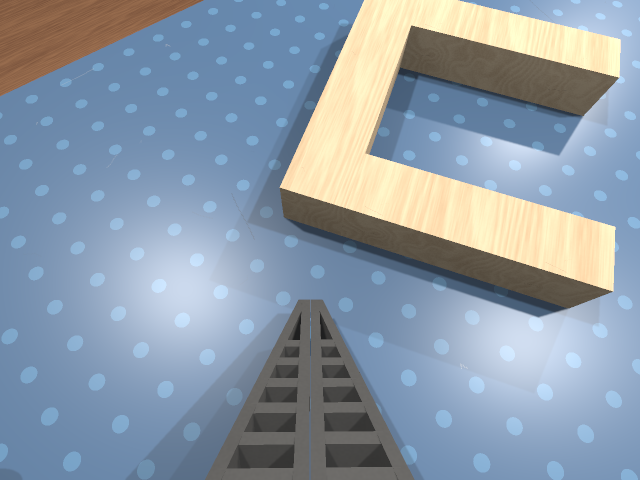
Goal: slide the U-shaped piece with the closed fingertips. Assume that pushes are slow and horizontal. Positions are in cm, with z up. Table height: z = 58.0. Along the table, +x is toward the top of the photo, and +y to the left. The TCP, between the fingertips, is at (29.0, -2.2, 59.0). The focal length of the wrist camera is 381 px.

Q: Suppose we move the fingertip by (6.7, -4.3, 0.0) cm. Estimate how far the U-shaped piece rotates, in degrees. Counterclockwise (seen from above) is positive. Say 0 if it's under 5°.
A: 0

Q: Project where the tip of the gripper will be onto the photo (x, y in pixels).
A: (415, 151)

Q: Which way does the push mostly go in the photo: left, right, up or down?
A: up

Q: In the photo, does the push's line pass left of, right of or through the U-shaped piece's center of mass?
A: Through it

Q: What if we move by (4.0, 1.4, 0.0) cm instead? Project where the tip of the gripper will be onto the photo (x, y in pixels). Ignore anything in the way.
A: (275, 206)

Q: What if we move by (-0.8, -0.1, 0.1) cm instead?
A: (314, 332)

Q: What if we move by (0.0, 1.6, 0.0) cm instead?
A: (265, 309)

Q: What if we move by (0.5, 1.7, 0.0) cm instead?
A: (261, 295)
